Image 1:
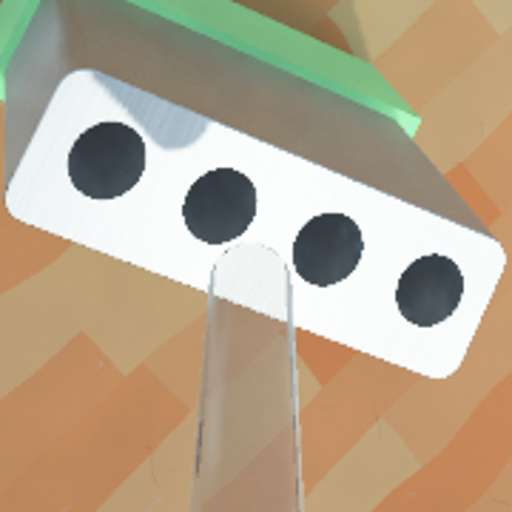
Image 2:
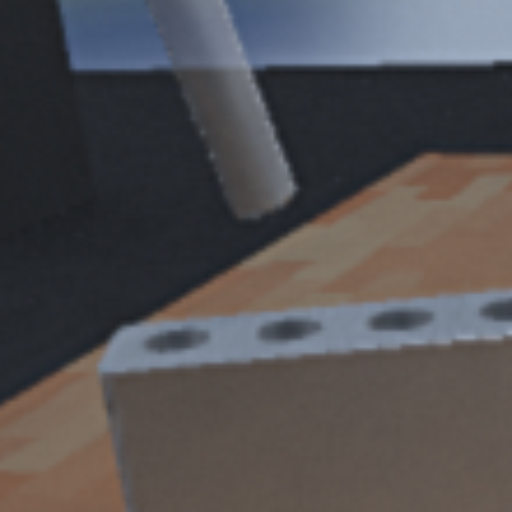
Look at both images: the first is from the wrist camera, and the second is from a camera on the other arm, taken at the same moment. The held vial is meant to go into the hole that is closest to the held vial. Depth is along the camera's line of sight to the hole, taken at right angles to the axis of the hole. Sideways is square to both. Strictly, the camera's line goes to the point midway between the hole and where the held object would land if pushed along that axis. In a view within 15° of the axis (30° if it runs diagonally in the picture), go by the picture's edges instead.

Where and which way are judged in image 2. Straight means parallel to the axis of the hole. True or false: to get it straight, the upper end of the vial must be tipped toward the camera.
False
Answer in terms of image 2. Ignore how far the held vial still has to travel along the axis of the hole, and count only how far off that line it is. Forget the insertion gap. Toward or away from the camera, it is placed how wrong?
Too far away from the camera
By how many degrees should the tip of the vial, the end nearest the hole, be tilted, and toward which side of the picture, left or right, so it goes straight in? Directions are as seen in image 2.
13° to the left
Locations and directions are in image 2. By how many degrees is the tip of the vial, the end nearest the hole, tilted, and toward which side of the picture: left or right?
13° to the right
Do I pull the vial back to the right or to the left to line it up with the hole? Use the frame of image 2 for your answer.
right
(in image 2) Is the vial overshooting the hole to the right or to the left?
left
